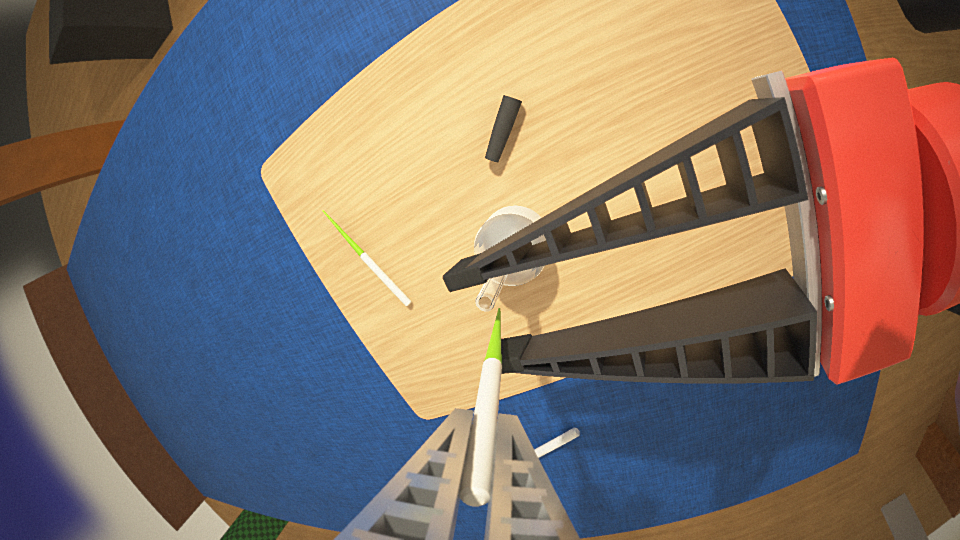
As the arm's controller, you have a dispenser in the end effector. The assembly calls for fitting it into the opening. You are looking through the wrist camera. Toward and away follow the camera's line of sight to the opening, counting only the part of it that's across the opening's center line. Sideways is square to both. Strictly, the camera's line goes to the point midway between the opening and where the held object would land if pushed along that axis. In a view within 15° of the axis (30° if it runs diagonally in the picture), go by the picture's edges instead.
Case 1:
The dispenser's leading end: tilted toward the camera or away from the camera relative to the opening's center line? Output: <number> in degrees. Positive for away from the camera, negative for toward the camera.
8
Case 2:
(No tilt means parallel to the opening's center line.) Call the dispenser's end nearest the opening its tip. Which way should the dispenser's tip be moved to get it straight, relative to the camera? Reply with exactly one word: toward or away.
toward
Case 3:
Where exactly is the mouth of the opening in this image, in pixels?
(485, 302)
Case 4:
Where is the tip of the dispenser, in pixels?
(499, 308)
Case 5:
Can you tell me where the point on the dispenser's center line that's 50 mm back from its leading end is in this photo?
(492, 361)
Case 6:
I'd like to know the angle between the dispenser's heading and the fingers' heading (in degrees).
1°
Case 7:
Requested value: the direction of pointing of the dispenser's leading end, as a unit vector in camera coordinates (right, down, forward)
[0.09, -0.26, 0.96]
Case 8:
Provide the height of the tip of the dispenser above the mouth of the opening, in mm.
2.3 mm
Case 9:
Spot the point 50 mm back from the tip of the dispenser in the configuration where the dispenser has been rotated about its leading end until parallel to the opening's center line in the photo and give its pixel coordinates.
(473, 372)
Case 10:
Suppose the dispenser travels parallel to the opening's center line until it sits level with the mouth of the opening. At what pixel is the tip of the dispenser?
(500, 306)
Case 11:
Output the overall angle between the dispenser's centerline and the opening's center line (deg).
10°
